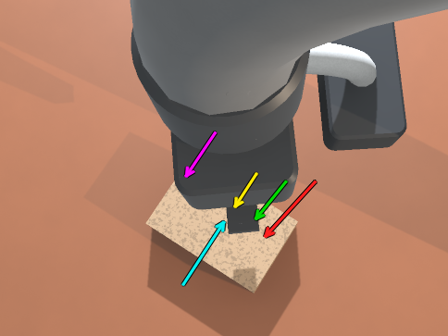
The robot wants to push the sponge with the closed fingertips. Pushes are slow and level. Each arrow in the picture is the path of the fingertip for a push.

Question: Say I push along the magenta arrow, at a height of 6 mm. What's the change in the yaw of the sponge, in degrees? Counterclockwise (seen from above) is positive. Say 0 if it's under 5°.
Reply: 17
